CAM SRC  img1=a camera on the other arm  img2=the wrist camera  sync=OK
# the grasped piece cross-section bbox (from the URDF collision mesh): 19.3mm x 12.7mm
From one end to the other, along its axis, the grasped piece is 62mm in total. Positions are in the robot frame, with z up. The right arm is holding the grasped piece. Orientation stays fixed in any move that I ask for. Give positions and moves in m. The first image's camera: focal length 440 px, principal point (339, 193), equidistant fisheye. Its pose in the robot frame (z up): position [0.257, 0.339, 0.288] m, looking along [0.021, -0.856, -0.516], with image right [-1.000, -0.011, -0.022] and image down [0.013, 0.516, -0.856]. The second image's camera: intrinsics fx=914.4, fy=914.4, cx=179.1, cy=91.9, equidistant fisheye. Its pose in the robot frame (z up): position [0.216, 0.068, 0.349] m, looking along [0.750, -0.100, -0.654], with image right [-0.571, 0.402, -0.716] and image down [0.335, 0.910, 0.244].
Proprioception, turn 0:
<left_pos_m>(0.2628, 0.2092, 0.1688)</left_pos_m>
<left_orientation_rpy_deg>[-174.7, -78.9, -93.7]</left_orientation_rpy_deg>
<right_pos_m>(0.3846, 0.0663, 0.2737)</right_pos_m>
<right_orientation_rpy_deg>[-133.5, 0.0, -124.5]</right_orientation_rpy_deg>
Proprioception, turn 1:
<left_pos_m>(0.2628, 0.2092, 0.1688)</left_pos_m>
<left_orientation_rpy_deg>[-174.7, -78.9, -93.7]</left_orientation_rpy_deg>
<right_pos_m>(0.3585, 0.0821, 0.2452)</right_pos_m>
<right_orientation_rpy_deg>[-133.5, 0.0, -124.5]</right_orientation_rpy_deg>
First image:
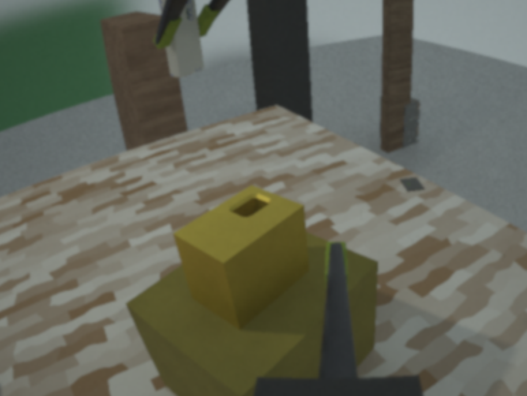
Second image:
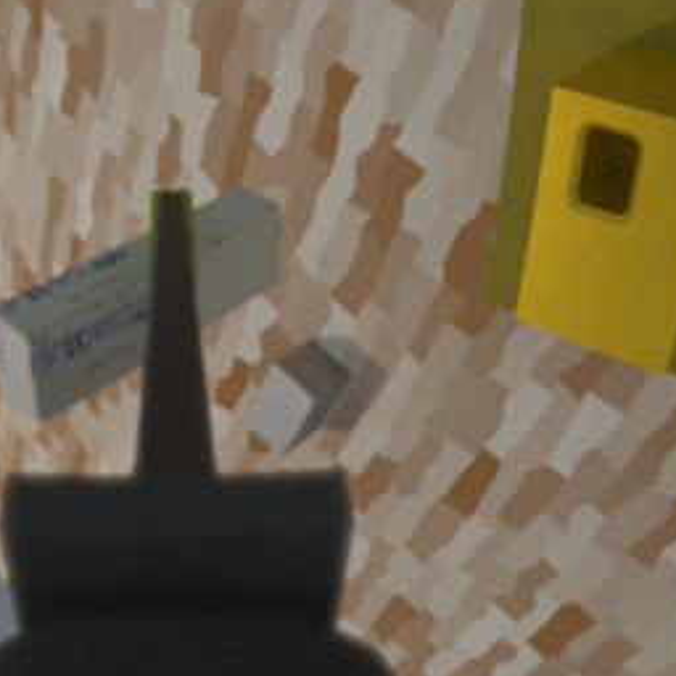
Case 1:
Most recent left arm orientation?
[-174.7, -78.9, -93.7]
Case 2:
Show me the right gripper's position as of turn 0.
(0.3846, 0.0663, 0.2737)
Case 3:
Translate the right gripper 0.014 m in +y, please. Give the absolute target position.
(0.3585, 0.0961, 0.2452)
